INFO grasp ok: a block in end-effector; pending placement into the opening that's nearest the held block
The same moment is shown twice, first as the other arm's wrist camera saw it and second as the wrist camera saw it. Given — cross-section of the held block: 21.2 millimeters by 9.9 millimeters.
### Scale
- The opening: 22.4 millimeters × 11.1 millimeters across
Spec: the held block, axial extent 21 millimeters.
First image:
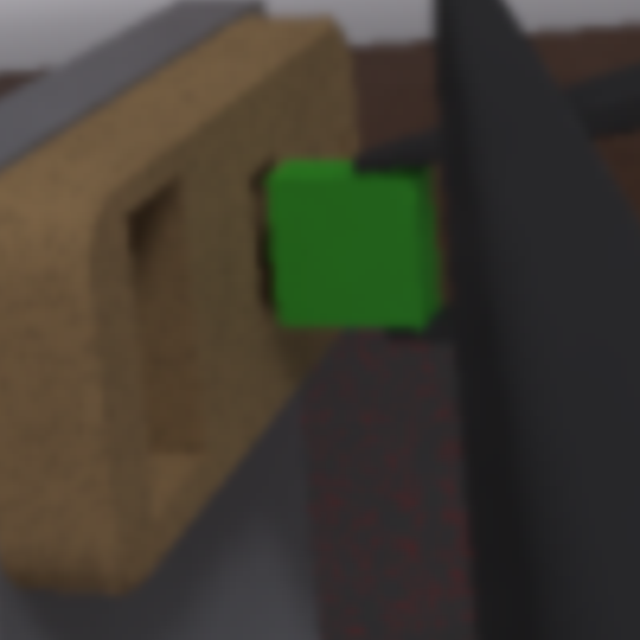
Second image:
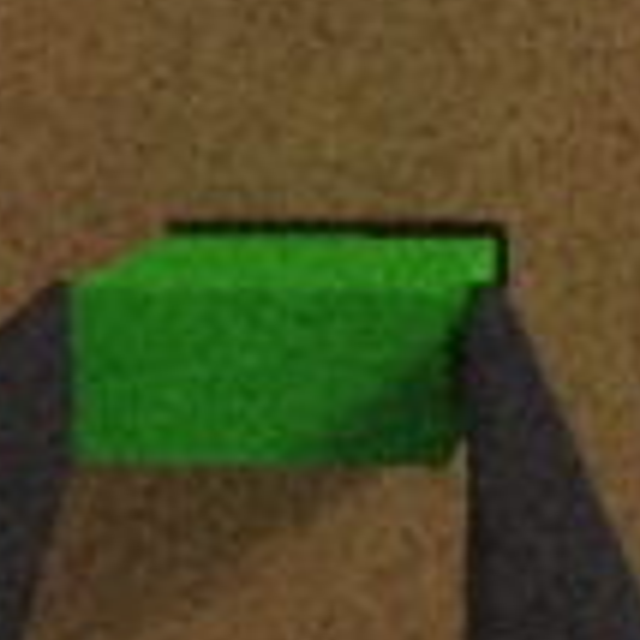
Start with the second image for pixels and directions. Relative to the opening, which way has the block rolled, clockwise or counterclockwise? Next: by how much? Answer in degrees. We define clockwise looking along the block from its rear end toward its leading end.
0.0°
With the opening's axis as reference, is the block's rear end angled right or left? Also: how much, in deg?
0.1° left
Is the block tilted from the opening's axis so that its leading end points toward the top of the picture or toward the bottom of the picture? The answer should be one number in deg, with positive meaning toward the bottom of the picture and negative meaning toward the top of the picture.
0.0
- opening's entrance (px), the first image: (268, 241)
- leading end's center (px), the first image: (283, 241)
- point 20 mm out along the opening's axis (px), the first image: (405, 243)
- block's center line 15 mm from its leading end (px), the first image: (385, 242)
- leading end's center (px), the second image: (329, 314)
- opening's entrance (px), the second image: (335, 304)
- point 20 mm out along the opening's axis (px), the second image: (269, 362)
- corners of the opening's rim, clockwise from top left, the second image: (163, 217), (506, 220), (508, 391), (169, 386)
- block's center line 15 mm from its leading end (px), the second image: (279, 357)
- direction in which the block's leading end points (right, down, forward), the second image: [0.13, -0.18, 0.97]
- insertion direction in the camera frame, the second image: [0.13, -0.18, 0.97]
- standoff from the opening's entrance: 2.1 mm
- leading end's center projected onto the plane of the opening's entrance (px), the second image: (335, 309)
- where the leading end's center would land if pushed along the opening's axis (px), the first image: (269, 241)
